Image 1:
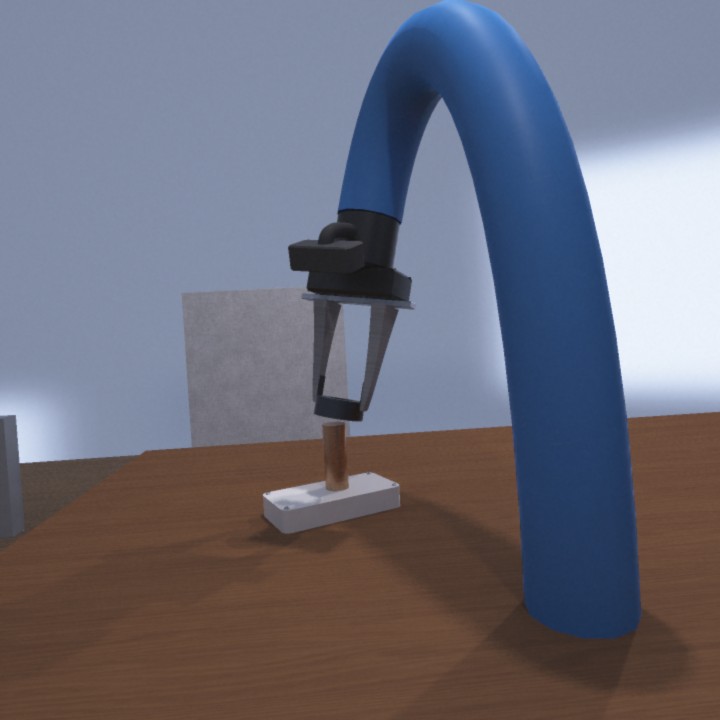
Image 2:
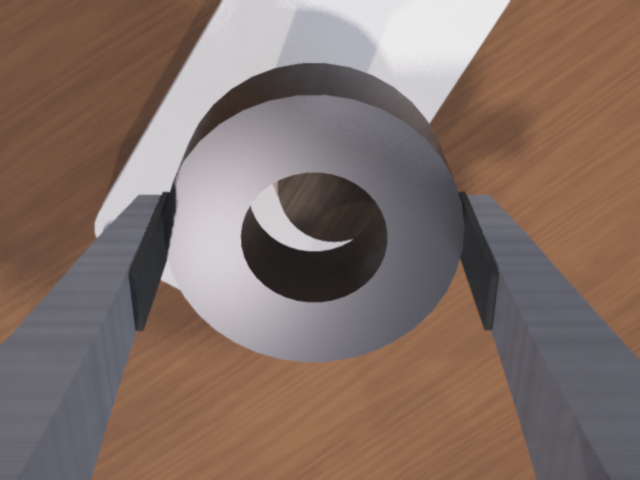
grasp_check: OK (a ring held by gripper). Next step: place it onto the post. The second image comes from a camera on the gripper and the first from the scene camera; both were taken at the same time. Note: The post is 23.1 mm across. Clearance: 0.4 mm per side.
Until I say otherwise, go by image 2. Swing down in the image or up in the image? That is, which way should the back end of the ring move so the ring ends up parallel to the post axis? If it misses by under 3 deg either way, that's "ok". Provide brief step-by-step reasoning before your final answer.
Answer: Leading end at [314, 193]
10 mm back along its center line: [314, 217]
If it were straight, that would be at [322, 207]
The difference has a component of 10.4 px down in the image
At about 5.63 px/mm, that's 10.4 / 5.63 = 1.8 mm
Its back end leans asin(1.8 / 10) = 10° that way, so its leading end points up in the image
Final answer: up

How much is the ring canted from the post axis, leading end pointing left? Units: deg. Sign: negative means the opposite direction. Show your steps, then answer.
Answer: Leading end at [314, 193]
10 mm back along its center line: [314, 217]
If it were straight, that would be at [322, 207]
The difference has a component of 7.8 px left
At about 5.77 px/mm, that's 7.8 / 5.77 = 1.4 mm
Its back end leans asin(1.4 / 10) = 8° that way, so its leading end points right
Final answer: -8
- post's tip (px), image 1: [333, 423]
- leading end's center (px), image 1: [338, 417]
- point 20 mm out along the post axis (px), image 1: [332, 403]
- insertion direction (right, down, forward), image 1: [0.05, 1.00, 0.04]
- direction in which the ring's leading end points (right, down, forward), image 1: [-0.15, 0.99, -0.06]
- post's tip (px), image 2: [337, 184]
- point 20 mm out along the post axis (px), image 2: [357, 211]
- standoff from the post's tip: 6.6 mm
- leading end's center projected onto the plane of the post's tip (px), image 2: [309, 185]
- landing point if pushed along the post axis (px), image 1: [338, 424]
